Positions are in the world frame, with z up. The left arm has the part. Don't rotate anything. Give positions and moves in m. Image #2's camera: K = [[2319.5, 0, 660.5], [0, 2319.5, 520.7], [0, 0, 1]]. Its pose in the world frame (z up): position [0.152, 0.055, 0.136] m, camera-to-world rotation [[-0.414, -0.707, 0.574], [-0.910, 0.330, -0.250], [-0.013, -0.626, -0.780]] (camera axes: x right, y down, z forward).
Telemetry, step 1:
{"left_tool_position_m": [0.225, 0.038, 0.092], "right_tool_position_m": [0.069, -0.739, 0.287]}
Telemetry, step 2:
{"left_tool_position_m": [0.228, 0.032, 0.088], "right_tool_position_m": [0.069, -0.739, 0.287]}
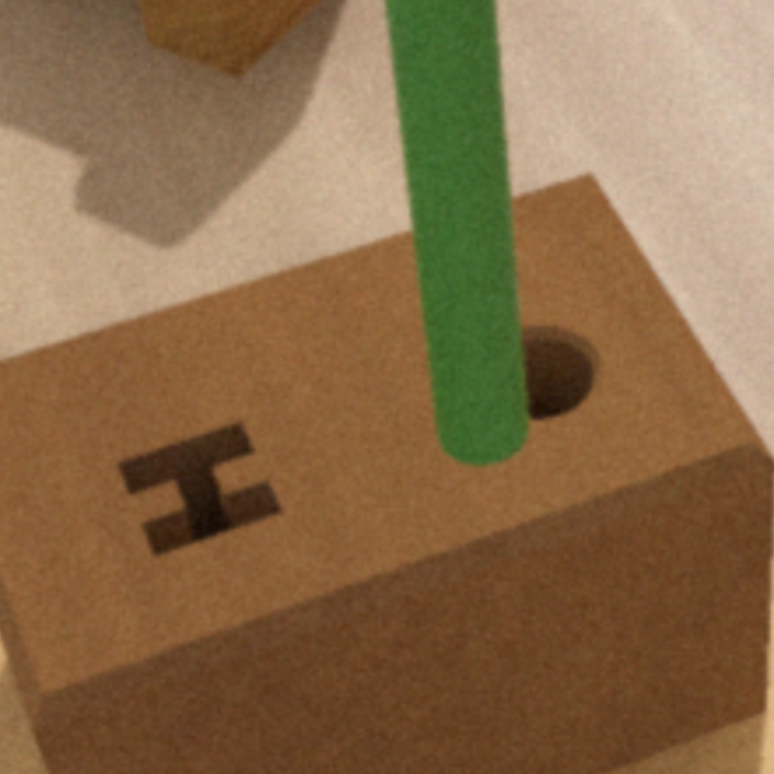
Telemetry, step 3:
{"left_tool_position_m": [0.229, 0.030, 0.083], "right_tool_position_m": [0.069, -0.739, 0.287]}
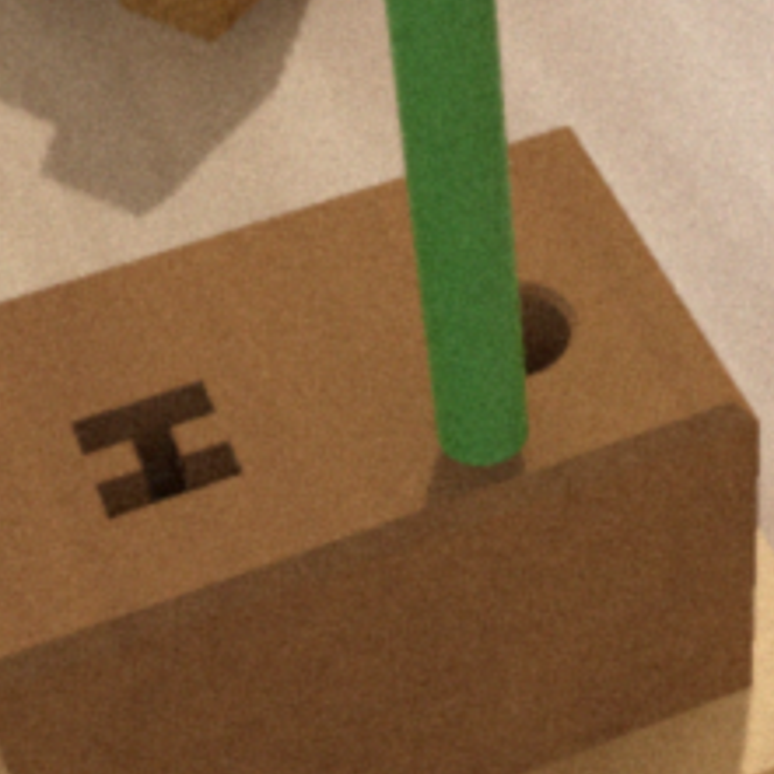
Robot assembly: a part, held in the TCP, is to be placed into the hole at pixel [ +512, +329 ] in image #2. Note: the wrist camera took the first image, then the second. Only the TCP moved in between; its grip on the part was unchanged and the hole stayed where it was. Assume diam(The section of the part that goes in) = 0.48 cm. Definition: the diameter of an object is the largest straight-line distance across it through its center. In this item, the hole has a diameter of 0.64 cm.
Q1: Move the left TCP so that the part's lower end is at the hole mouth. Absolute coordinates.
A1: [0.236, 0.025, 0.082]
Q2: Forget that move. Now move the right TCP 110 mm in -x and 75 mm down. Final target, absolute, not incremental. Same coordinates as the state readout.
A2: [-0.041, -0.739, 0.212]
